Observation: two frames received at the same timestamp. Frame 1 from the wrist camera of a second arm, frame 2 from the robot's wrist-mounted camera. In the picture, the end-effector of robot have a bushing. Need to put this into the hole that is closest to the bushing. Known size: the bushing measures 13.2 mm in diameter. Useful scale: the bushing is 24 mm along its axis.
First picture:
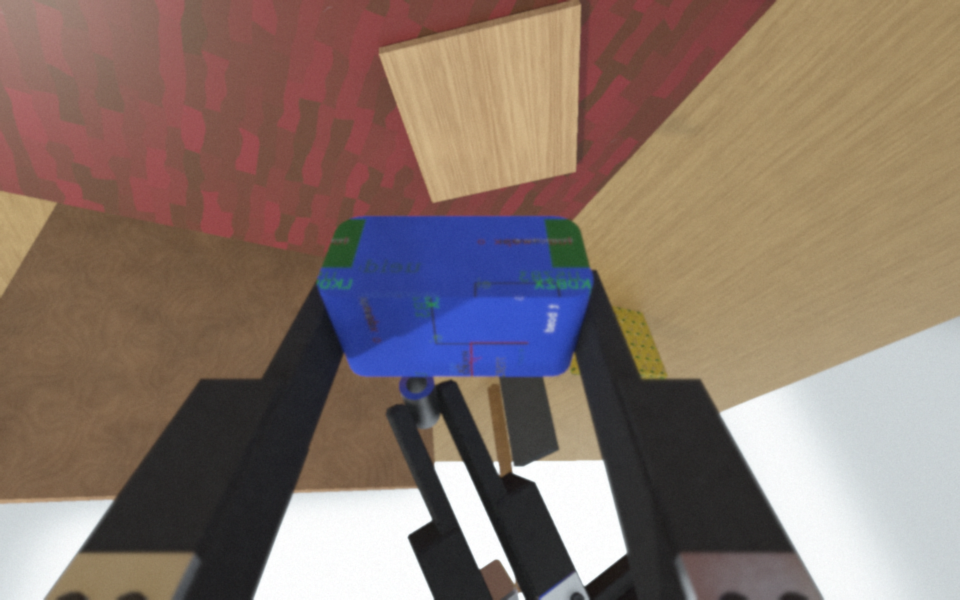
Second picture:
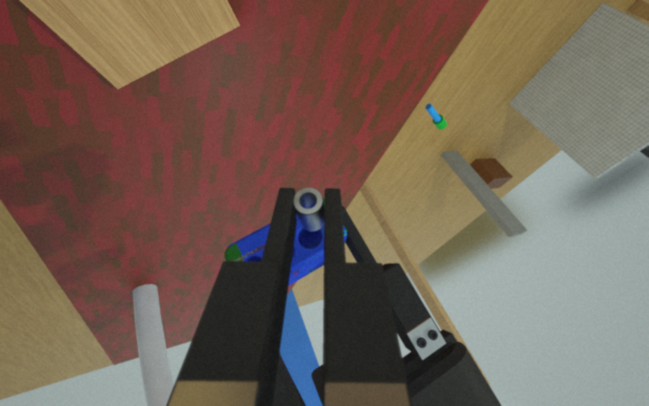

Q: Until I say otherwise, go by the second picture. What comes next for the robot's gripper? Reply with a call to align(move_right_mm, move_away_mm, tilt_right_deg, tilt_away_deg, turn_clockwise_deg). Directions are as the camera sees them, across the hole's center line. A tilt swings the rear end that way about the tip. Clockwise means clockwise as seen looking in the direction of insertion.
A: align(-2.9, -1.8, 2, 0, 0)
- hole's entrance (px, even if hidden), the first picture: [418, 346]
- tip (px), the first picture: [416, 383]
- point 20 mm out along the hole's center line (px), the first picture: [424, 379]
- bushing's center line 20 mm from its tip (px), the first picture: [423, 409]
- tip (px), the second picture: [312, 218]
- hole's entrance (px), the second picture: [309, 236]
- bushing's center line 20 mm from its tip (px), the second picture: [309, 204]
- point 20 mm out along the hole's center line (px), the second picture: [307, 225]
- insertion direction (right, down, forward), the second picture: [0.00, 0.38, 0.93]
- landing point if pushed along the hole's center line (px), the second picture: [314, 232]
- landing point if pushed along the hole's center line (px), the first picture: [408, 344]
